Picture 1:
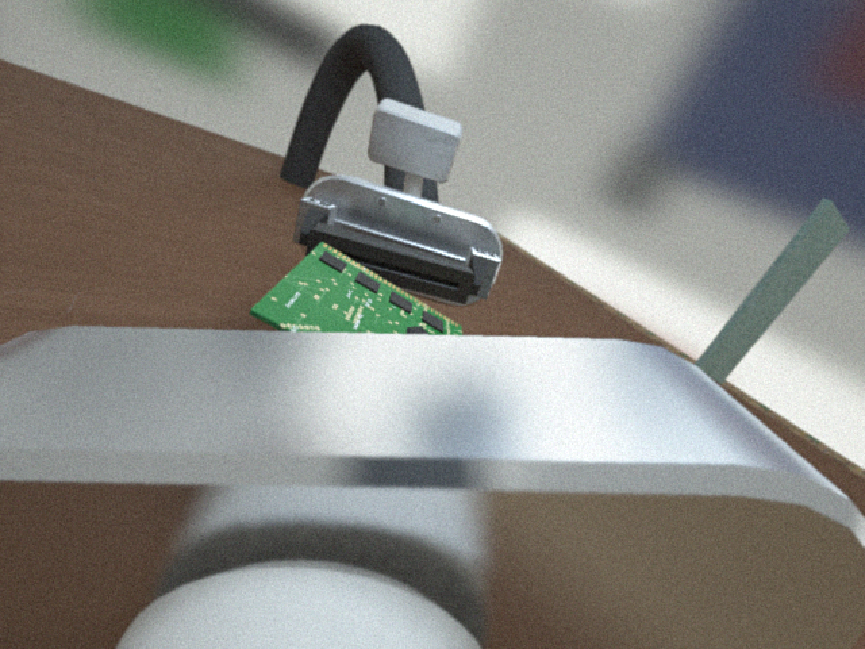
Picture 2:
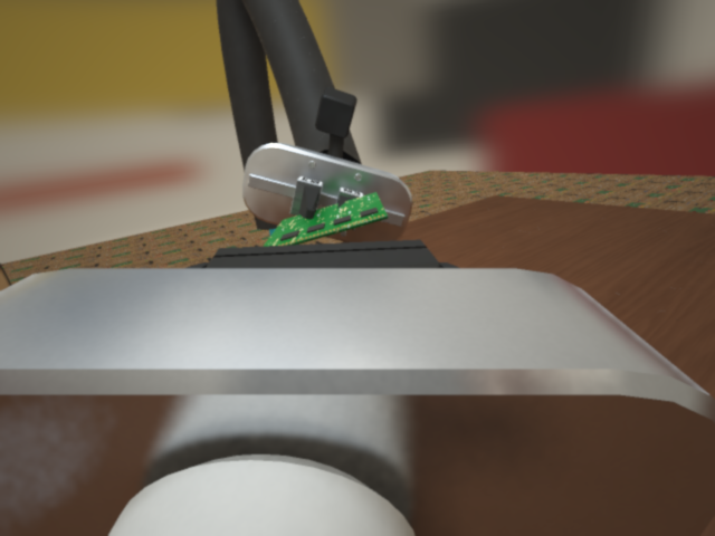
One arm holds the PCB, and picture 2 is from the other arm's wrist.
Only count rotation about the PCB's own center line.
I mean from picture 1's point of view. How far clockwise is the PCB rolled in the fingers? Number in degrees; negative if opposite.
31
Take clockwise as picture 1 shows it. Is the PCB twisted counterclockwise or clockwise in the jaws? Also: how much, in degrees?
Clockwise, 31°
